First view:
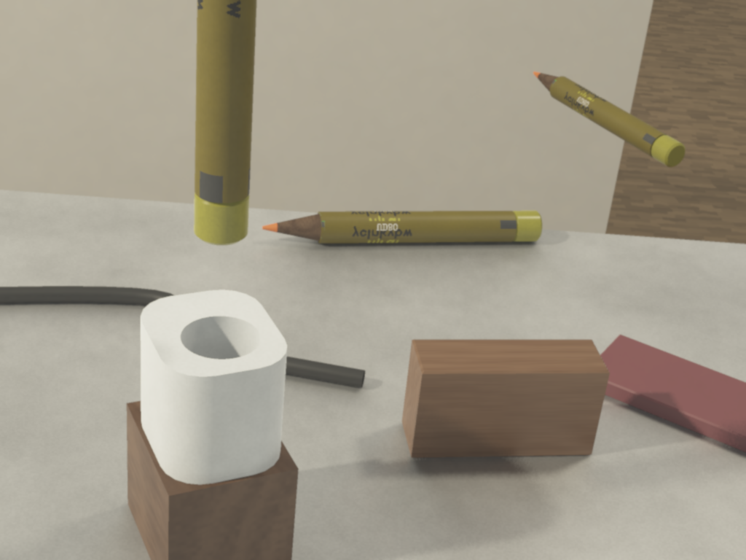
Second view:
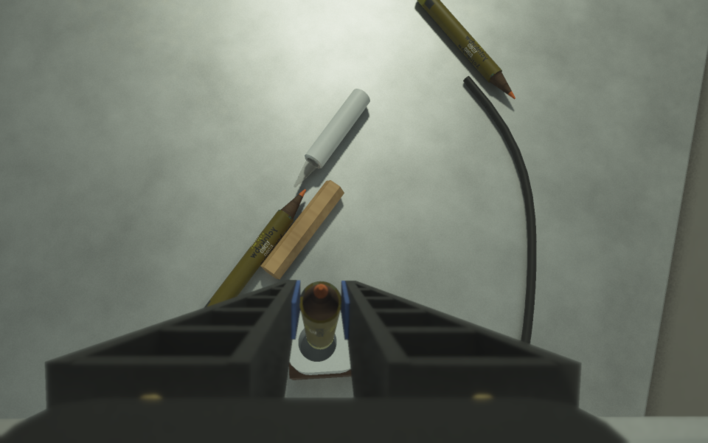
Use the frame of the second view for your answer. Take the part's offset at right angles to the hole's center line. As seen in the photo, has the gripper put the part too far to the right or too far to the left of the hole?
It has put it too far to the right.
